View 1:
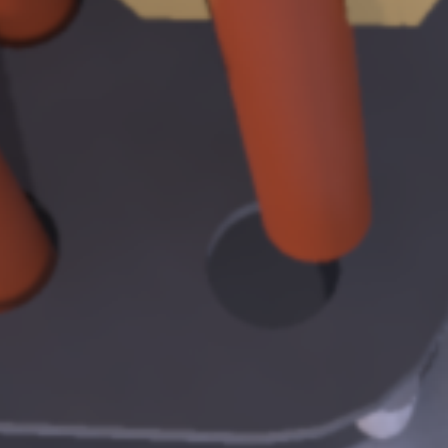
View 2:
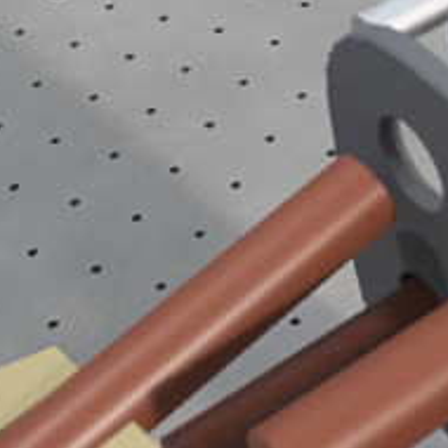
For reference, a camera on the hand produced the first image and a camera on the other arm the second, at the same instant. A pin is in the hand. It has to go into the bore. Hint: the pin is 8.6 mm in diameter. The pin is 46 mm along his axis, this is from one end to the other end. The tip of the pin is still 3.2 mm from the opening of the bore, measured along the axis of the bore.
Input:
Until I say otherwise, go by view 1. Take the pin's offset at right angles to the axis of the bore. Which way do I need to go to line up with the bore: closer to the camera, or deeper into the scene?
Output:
Closer to the camera.
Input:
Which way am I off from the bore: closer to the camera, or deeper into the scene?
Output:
Deeper into the scene.
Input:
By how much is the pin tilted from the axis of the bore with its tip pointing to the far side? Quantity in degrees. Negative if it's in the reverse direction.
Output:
-9
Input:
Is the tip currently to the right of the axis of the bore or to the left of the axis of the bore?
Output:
right
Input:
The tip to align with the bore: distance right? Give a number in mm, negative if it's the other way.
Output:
-4
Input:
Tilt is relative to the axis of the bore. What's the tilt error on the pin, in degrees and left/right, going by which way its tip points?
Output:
4° right
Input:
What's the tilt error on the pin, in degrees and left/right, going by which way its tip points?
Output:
4° right
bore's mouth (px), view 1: (274, 263)
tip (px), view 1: (317, 211)
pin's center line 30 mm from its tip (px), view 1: (282, 9)
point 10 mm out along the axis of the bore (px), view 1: (271, 230)
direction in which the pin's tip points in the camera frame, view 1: [-0.03, 0.39, 0.92]
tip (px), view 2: (367, 188)
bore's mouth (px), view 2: (410, 163)
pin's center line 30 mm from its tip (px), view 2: (119, 397)
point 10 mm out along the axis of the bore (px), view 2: (324, 214)
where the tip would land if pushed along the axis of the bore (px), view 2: (394, 173)
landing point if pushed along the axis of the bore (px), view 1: (317, 223)
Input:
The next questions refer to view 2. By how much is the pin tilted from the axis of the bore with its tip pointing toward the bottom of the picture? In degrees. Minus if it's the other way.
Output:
-9
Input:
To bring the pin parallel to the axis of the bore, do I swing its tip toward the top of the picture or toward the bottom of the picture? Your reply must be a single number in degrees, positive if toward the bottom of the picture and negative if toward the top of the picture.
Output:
9
